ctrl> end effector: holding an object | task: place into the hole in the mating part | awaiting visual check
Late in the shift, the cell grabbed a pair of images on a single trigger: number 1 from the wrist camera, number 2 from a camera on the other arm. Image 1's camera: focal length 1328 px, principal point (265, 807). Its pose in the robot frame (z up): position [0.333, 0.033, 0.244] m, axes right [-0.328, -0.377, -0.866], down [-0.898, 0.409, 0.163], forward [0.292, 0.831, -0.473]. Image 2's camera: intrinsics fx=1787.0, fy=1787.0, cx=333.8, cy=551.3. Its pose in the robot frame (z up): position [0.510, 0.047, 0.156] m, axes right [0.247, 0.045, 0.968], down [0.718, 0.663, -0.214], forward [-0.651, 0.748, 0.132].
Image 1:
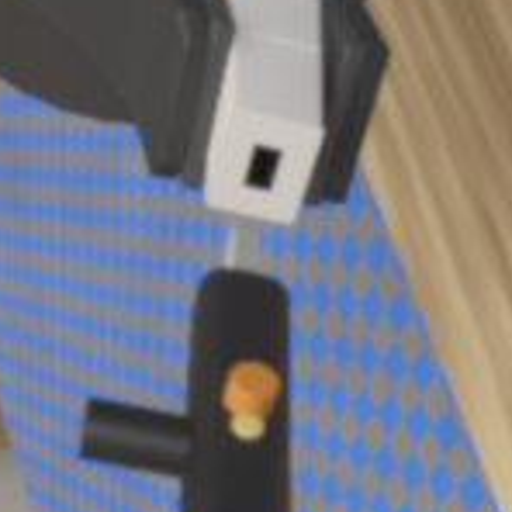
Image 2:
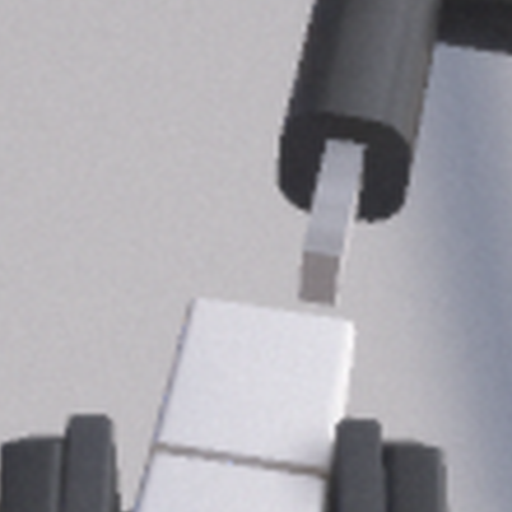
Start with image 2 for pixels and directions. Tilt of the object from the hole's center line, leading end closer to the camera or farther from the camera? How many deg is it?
4° farther
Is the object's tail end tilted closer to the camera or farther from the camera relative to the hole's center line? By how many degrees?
4° closer
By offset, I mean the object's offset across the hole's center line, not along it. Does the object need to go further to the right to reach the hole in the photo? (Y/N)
N
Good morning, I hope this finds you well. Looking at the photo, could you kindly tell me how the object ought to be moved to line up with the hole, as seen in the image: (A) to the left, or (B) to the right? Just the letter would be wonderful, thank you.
A
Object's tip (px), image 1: (242, 238)
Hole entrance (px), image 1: (262, 168)
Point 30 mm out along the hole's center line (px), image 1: (259, 387)
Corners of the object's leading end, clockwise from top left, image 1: (235, 215), (260, 221), (249, 260), (224, 255)
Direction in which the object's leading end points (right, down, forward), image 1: [0.01, -0.86, 0.51]
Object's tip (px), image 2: (319, 279)
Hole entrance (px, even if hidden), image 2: (266, 383)
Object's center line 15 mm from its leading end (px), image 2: (352, 127)
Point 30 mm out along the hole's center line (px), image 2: (328, 93)
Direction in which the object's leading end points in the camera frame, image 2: [-0.15, 0.79, -0.60]
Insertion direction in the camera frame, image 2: [-0.12, 0.75, -0.65]
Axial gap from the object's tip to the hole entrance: 10.5 mm
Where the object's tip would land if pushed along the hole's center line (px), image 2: (296, 392)
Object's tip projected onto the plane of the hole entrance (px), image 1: (244, 167)
